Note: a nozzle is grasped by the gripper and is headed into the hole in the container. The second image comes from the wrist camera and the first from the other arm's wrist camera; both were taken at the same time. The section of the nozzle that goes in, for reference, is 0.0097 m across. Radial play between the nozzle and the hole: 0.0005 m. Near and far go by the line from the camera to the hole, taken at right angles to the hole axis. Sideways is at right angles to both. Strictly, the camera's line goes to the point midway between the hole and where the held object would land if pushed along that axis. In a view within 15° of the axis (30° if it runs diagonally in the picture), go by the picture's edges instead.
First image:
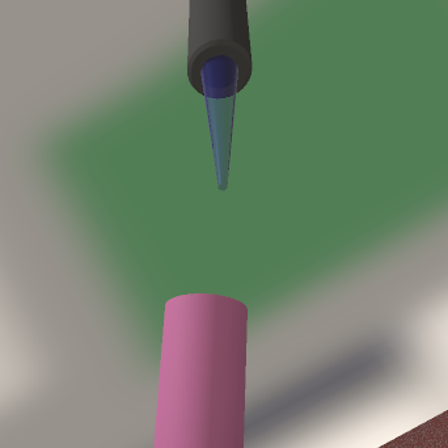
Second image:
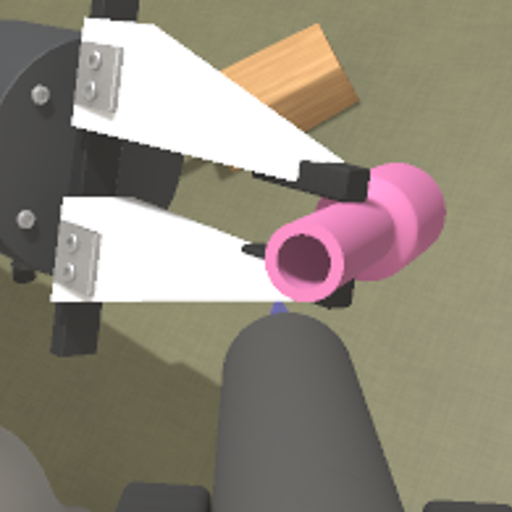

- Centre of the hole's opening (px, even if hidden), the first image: (206, 308)
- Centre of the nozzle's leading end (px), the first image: (222, 187)
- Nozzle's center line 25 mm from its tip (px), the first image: (220, 119)
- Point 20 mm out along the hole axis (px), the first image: (211, 216)
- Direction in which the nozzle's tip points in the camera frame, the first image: [-0.07, 0.76, -0.64]
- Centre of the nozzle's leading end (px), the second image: (278, 305)
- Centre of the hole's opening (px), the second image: (303, 261)
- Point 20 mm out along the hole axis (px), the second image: (272, 278)
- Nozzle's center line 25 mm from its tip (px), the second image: (282, 338)
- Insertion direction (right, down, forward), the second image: [0.39, -0.06, 0.92]
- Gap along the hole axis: 29.8 mm
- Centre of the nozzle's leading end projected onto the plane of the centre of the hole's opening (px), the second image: (324, 277)
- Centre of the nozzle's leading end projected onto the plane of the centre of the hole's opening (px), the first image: (216, 317)

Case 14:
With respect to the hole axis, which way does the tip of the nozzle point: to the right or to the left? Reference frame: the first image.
Right

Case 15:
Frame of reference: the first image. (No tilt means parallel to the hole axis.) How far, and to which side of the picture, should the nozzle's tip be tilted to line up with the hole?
3° to the left

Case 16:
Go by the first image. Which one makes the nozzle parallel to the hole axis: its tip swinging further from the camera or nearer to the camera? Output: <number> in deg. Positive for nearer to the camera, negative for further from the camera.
-18

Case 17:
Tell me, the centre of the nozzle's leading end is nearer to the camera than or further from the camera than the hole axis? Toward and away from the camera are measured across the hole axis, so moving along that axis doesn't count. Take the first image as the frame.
Further

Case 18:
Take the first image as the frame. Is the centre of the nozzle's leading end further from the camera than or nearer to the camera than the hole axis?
Further

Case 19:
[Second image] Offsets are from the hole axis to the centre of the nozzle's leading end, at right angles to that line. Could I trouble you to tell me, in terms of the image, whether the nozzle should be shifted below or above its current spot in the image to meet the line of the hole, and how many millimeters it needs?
Above, 4.5 mm

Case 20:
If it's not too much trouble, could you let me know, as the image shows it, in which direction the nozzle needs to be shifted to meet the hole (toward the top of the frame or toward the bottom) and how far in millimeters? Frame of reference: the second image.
Toward the top of the frame, 4.5 mm
